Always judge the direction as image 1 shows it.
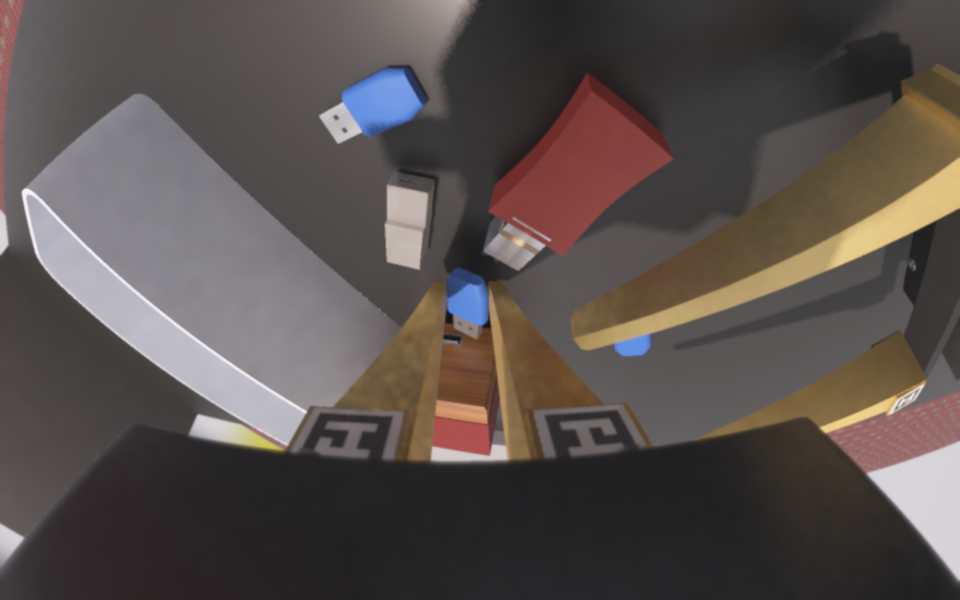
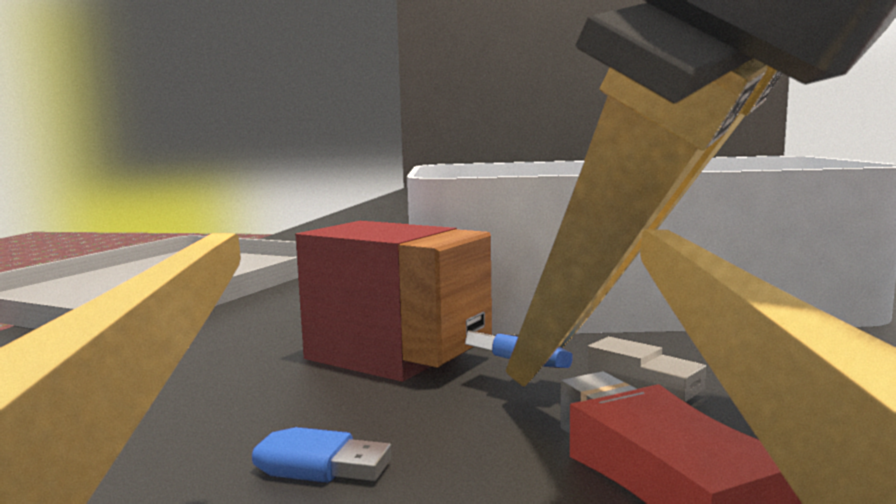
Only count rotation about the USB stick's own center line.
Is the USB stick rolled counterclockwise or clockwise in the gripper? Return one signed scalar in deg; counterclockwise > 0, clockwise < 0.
-32
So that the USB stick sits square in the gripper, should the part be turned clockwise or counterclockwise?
counterclockwise
